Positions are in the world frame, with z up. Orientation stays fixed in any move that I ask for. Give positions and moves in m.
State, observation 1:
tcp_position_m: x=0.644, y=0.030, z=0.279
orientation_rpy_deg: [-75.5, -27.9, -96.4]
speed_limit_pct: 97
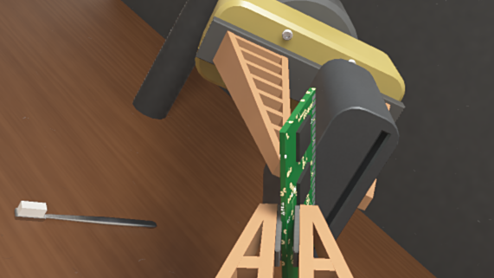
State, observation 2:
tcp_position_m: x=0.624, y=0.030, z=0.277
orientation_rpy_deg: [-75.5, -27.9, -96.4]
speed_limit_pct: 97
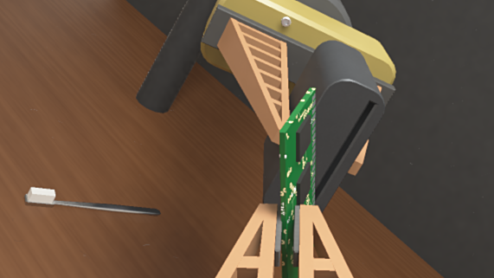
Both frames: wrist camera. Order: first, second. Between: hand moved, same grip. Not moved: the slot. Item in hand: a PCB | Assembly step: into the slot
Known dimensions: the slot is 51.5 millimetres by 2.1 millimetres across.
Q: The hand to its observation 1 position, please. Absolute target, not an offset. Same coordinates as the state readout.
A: x=0.644, y=0.030, z=0.279
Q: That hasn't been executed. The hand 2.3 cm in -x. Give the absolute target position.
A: x=0.601, y=0.030, z=0.277
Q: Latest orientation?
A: [-75.5, -27.9, -96.4]
